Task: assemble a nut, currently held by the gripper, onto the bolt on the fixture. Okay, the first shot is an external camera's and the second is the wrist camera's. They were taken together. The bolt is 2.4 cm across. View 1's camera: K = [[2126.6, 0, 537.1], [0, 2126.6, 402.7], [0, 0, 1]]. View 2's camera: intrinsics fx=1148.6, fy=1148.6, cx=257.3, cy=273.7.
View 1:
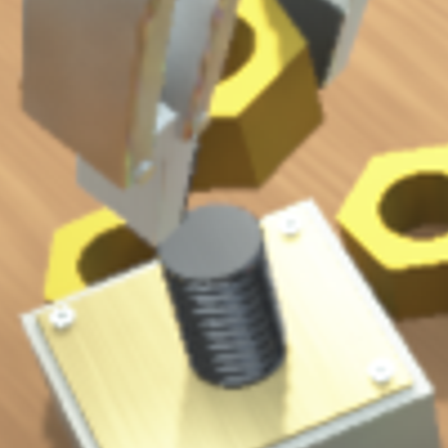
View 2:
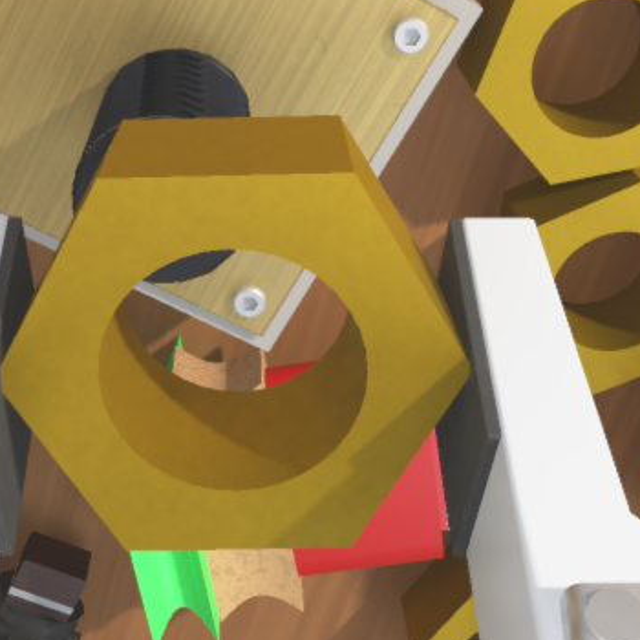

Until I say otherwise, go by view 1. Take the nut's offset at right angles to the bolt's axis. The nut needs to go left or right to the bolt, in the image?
Left

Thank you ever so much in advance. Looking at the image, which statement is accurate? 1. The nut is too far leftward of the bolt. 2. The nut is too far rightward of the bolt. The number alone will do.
2

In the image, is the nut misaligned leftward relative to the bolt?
No

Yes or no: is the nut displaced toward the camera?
No

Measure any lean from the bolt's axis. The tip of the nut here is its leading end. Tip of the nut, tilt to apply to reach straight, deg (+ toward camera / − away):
-2°

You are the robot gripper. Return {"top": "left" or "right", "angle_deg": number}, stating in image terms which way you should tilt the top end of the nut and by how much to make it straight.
{"top": "right", "angle_deg": 2}

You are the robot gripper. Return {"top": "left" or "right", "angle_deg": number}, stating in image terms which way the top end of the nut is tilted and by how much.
{"top": "left", "angle_deg": 2}
